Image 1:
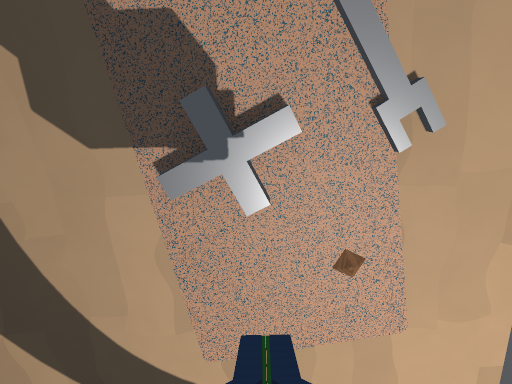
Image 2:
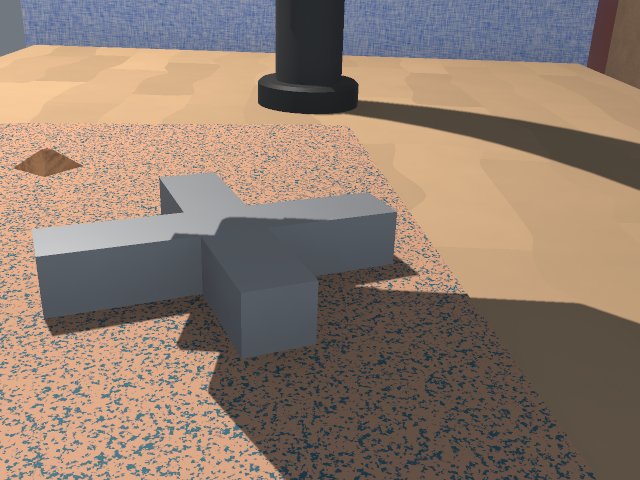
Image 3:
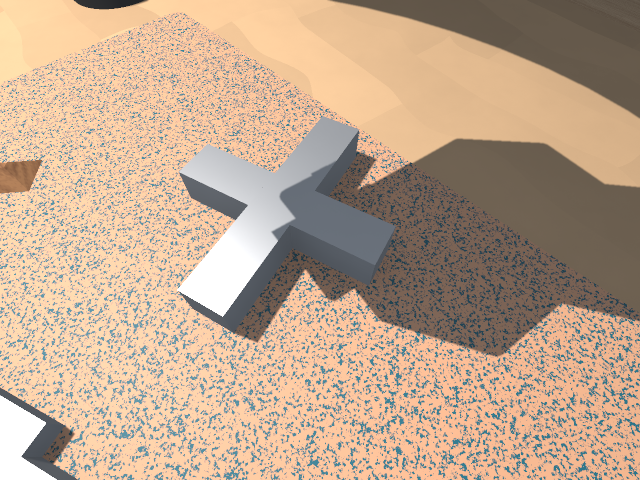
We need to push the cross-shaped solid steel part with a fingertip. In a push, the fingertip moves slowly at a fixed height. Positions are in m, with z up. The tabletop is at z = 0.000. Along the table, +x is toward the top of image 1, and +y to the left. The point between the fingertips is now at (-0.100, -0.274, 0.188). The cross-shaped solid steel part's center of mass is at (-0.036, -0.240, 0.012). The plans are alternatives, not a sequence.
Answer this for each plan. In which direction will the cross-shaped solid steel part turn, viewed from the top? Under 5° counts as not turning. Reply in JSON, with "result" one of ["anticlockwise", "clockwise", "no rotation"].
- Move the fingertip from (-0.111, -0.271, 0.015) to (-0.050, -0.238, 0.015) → {"result": "clockwise"}
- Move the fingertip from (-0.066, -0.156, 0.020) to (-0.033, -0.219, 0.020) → {"result": "clockwise"}
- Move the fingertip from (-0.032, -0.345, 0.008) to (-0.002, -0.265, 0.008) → {"result": "anticlockwise"}
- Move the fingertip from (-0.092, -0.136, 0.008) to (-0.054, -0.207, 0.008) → {"result": "no rotation"}
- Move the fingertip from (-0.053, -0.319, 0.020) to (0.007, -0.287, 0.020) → {"result": "anticlockwise"}
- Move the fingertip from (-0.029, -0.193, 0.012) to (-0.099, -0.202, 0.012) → {"result": "anticlockwise"}
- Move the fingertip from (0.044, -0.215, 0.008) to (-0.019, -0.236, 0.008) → {"result": "no rotation"}
